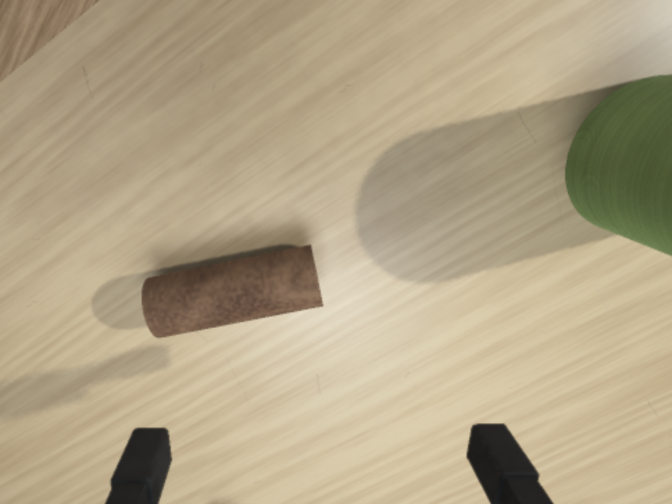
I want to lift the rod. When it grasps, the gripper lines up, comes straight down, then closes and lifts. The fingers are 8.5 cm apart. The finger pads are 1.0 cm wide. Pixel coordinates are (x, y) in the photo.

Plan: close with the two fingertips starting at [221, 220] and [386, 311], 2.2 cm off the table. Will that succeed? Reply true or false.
false
